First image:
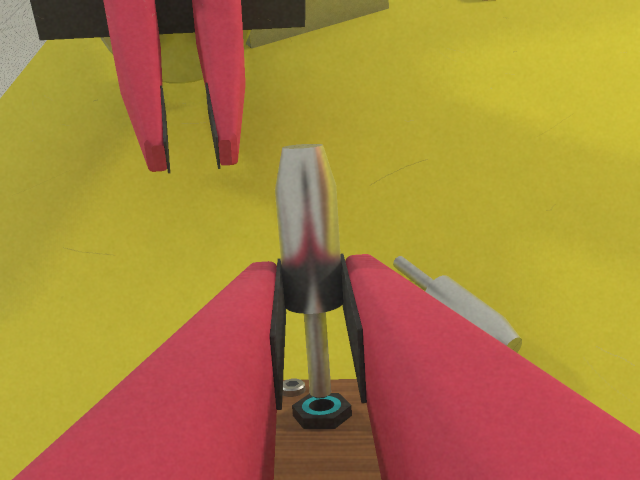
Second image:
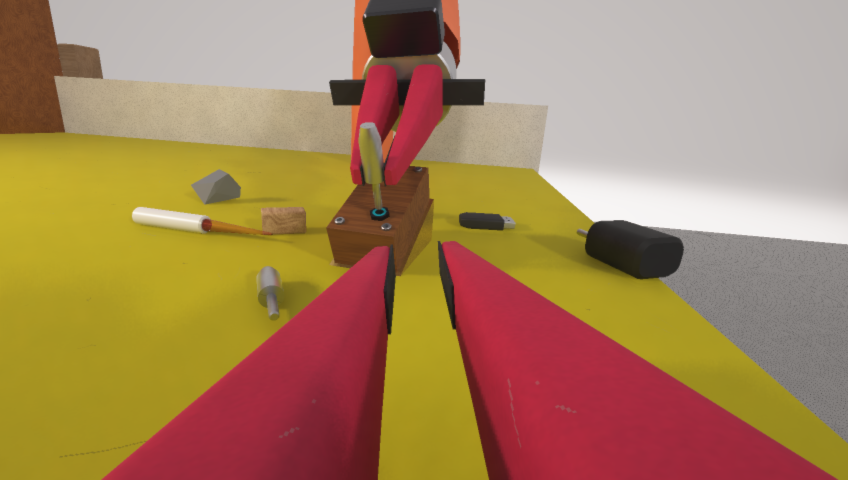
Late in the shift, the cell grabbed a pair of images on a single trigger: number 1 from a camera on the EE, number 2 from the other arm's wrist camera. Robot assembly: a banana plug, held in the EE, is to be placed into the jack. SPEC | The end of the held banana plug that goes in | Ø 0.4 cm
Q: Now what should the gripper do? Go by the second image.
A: It's lined up and straight, so guide it straight in.

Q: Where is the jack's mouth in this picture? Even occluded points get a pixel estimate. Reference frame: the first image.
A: (321, 405)

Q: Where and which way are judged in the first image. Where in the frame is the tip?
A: (320, 395)

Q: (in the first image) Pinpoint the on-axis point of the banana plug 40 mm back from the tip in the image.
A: (305, 181)

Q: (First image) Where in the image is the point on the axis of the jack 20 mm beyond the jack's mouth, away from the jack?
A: (314, 304)

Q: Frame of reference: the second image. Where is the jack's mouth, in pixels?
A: (379, 211)

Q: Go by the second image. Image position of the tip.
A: (379, 208)

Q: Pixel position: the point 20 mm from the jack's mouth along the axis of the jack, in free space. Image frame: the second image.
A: (375, 179)

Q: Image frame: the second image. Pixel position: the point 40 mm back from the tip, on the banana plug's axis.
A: (369, 137)

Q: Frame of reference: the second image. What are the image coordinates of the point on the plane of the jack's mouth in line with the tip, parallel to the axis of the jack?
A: (379, 211)

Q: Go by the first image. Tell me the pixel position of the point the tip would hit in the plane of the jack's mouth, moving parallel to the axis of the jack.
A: (321, 405)
